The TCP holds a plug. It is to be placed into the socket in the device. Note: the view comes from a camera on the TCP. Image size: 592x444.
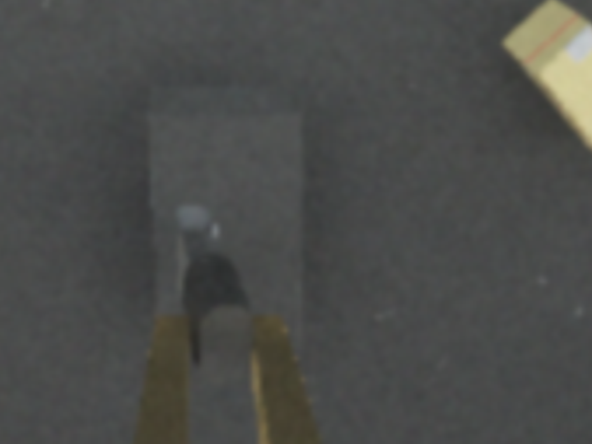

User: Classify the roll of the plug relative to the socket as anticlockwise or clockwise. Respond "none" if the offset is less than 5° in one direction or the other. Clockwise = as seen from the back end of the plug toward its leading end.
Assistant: none
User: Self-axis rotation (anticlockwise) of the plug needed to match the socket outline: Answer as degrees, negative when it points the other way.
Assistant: 2
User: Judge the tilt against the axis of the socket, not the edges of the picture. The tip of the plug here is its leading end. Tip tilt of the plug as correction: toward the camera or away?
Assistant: As correction, the tip should be tilted 3° toward the camera.
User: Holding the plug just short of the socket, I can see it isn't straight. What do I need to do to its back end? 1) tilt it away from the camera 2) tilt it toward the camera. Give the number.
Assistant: 1
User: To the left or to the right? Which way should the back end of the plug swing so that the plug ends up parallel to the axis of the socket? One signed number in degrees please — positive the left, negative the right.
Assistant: 8
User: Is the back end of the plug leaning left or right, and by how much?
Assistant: Right, 8°
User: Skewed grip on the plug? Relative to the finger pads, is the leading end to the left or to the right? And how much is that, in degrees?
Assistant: Left, 8°
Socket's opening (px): (196, 235)
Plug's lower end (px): (197, 258)
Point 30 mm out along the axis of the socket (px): (197, 302)
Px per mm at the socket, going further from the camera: 3.9
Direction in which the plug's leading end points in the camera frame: [-0.13, -0.26, 0.96]
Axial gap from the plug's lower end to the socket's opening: 11.0 mm
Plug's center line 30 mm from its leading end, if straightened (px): (198, 330)
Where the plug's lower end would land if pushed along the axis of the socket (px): (196, 235)
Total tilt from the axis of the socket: 8°
